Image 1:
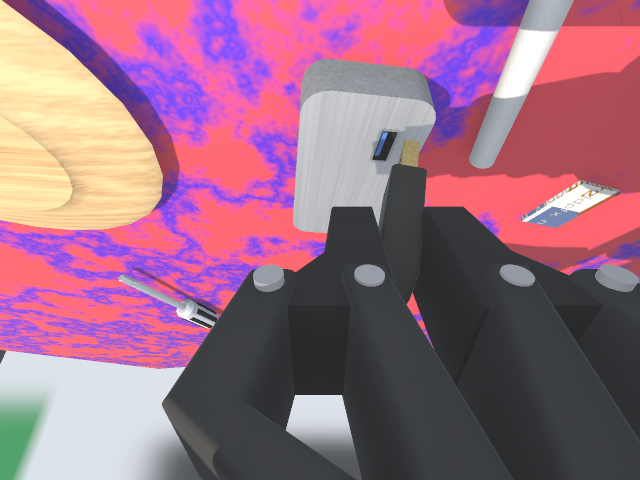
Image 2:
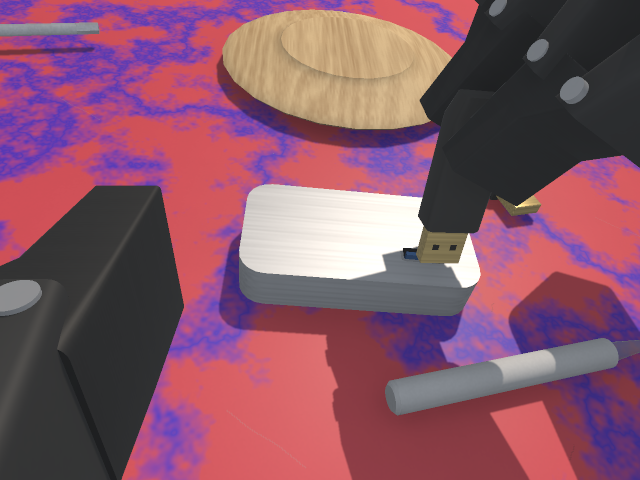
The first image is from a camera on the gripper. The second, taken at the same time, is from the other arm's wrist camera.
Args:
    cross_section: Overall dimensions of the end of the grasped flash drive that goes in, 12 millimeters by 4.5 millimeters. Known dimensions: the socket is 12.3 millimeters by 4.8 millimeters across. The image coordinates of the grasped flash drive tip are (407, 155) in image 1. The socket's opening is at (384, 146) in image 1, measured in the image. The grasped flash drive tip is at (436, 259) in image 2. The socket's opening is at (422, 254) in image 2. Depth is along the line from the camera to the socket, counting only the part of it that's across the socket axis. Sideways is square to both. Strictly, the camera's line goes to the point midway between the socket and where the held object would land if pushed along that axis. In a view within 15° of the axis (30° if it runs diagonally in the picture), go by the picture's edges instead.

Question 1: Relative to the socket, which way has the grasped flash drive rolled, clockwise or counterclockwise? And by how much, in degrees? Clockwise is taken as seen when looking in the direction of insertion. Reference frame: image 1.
counterclockwise, 7°
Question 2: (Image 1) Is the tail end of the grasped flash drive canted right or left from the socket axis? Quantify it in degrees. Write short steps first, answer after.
Tip at (407, 155)
30 mm back along its center line: (397, 235)
If it were straight, that would be at (423, 239)
The difference has a component of 25.1 px left
At about 4.0 px/mm, that's 25.1 / 4.0 = 6.3 mm
Its tail end leans asin(6.3 / 30) = 12° that way, so its tip points right
Answer: left, 12°
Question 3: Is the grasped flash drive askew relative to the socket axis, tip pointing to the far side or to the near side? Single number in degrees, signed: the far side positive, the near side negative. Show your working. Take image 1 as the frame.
If it were straight, the grasped flash drive would be seen about 47° from end-on
It's seen about 42° from end-on
Its tail end leans 47 - 42 = 5° to the near side, so its tip points to the far side
Answer: 5
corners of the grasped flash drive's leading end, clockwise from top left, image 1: (404, 138), (420, 141), (409, 170), (395, 168)
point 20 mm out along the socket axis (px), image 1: (391, 196)
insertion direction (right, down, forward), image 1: [0.00, -0.87, 0.49]
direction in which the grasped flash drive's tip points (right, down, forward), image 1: [0.23, -0.83, 0.50]
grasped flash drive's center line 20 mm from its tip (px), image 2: (454, 199)
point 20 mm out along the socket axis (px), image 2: (441, 207)
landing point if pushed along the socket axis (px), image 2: (432, 270)
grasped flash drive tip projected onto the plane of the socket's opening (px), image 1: (405, 143)
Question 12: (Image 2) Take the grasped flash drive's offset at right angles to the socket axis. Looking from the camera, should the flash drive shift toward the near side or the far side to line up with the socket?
Far side
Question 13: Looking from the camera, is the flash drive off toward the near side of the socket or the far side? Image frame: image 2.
Near side
